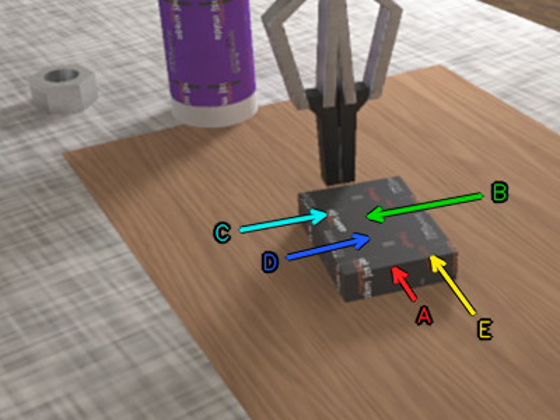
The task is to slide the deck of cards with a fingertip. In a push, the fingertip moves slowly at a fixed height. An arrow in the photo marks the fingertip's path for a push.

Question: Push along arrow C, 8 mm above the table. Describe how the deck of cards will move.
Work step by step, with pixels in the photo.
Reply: The push goes from (241, 229) to (324, 214).
In the photo, it goes mostly right.
The center of mass is at (374, 234).
The push's line passes above the center of mass.
Pushing right, above the center of mass, turns it clockwise.
Answer: It slides, and turns clockwise by about 15° (seen from above).
